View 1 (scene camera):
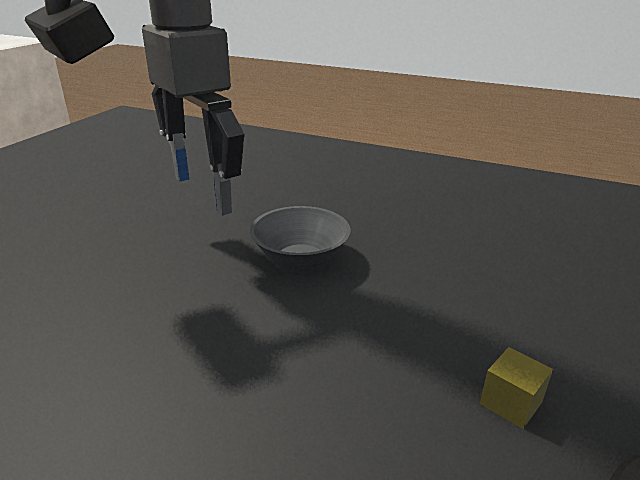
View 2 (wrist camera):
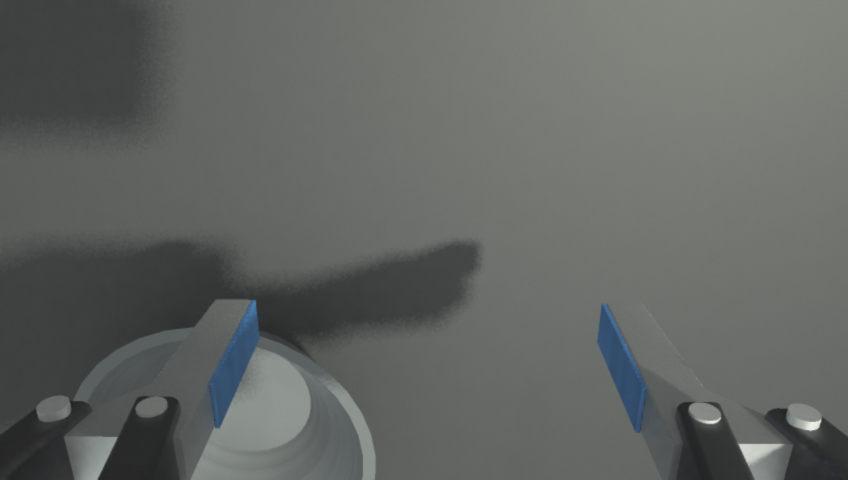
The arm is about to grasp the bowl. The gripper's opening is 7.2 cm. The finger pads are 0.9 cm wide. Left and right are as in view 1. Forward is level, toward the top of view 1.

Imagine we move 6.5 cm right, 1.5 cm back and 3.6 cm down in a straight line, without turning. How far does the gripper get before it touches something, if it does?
About 5.7 cm
